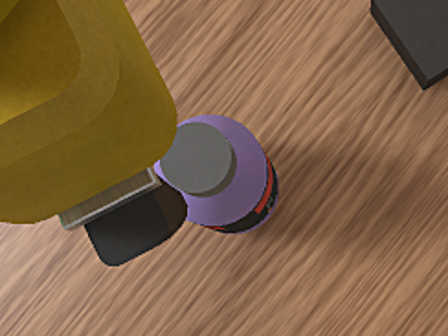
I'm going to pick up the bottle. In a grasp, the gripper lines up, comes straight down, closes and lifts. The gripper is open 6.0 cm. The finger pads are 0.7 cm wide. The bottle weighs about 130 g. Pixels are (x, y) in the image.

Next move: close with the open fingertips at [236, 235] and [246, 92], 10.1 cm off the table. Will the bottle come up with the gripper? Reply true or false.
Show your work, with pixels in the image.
Way in: clear.
The fingers overlap it by 2.4 cm from their tips.
They meet a corner or a slope.
That's too steep for friction to hold.
Answer: false
